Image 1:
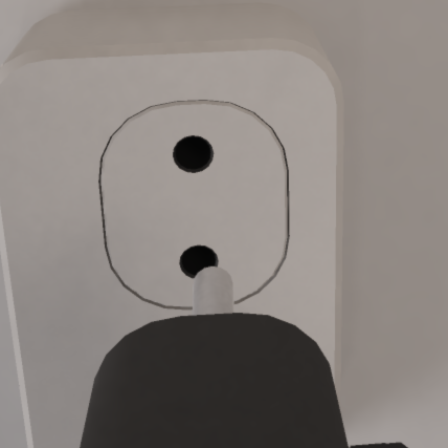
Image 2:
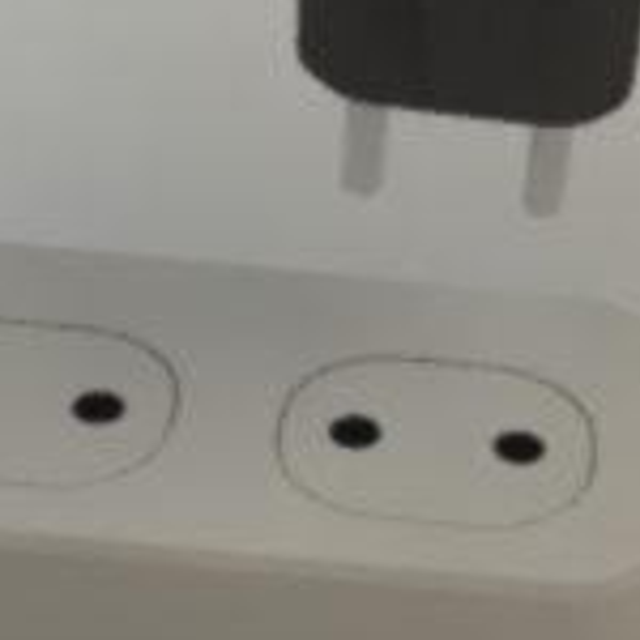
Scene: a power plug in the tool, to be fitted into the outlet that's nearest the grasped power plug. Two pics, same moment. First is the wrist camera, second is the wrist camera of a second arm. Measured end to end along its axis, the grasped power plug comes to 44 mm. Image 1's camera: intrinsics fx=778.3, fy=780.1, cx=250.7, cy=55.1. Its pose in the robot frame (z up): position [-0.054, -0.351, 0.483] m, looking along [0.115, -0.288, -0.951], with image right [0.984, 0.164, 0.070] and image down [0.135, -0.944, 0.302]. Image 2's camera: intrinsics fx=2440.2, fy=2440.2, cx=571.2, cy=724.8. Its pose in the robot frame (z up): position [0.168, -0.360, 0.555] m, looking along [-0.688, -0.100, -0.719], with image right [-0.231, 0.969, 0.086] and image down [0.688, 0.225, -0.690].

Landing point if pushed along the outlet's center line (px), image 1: (210,207)
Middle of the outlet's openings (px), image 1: (196,209)
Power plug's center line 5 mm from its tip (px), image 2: (456,156)
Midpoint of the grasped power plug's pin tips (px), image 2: (452,197)
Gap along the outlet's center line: 34.6 mm
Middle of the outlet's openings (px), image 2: (437,439)
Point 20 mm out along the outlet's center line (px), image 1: (196,283)
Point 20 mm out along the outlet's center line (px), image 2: (445,298)
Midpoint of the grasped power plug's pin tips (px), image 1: (216,354)
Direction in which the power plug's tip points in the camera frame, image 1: [-0.05, -0.27, 0.96]
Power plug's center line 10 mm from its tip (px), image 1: (217,416)
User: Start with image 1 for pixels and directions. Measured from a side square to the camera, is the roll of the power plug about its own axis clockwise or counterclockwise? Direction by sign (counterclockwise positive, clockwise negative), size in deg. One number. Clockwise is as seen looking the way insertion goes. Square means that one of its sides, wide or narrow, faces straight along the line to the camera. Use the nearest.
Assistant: 2
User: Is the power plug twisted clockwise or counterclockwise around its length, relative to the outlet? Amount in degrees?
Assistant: 0°
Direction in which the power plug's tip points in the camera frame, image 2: [-0.12, 0.70, 0.70]
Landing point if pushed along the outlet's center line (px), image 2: (437,452)
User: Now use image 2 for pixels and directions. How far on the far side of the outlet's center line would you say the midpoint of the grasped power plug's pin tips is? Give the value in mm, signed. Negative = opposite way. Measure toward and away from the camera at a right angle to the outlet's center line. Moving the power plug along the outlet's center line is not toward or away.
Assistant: -2.3
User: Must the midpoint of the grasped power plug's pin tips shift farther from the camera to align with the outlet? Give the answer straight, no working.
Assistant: Yes
